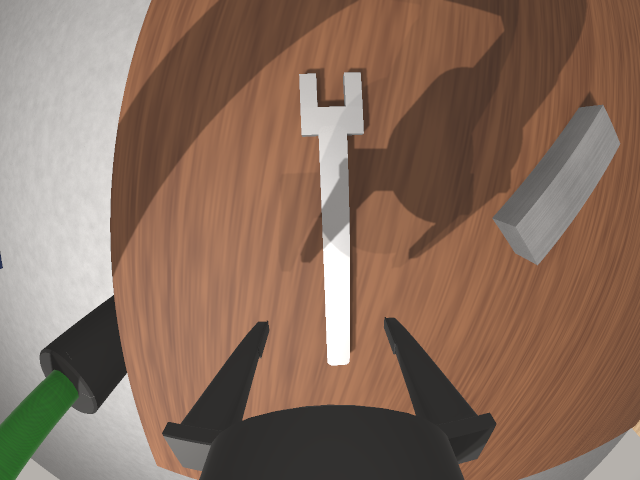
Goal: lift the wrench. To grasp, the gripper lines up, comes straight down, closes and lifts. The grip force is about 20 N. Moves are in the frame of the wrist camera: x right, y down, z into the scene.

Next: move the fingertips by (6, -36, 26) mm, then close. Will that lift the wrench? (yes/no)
yes

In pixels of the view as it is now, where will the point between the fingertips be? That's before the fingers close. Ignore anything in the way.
(335, 251)

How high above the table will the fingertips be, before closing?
5 mm
